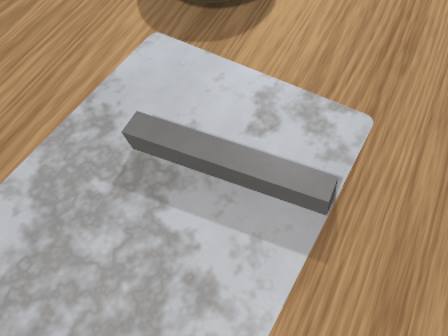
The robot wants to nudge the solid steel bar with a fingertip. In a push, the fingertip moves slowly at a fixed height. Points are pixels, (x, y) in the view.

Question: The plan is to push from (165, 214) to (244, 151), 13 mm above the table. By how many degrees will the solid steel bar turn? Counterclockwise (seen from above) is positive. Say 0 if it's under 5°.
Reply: 0

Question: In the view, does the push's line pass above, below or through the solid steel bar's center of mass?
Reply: Through it

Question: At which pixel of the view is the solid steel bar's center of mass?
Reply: (229, 161)
